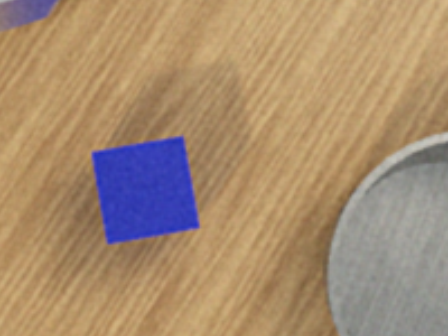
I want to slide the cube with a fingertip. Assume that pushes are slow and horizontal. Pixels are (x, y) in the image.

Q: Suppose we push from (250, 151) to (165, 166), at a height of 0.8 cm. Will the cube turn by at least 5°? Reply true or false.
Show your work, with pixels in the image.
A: In the image, it goes mostly left.
The center of mass is at (144, 191).
The push's line passes above the center of mass.
Pushing left, above the center of mass, turns it counterclockwise.
Answer: true
